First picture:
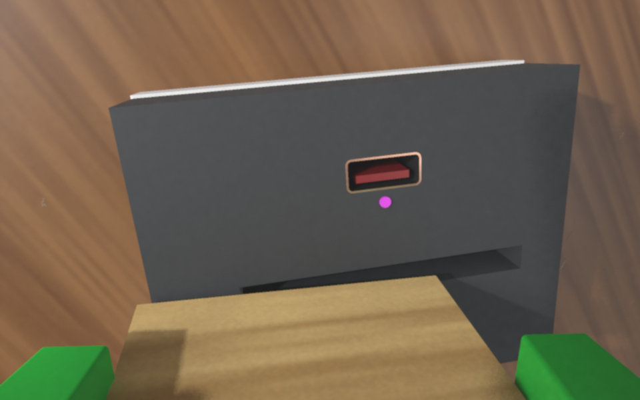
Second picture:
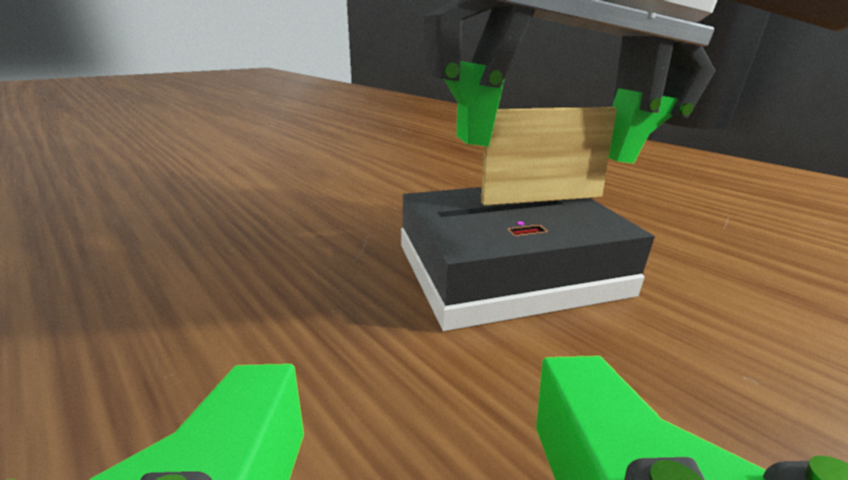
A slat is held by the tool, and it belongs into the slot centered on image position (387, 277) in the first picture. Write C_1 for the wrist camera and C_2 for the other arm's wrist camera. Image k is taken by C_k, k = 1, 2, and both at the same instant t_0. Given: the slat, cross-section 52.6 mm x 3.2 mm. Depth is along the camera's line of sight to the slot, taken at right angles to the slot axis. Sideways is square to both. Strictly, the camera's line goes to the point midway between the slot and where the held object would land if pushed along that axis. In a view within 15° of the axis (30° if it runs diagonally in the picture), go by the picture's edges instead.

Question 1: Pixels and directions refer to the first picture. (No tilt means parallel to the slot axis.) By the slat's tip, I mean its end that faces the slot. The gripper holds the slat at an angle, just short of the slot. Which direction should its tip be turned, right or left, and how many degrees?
Left, 2 degrees

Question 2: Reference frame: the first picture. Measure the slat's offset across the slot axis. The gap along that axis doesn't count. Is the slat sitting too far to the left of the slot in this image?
Yes

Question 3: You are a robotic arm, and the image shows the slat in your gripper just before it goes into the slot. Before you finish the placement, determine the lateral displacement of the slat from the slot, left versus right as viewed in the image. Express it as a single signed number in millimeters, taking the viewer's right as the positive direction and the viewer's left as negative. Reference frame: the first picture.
-16.9 mm

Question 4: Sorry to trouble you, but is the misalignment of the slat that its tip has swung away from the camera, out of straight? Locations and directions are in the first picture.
No

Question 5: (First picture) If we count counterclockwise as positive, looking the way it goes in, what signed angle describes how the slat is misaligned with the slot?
-3°

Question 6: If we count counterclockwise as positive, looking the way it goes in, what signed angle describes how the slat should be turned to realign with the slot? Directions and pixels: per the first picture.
3°

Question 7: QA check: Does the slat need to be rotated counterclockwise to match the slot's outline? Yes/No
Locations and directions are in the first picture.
Yes
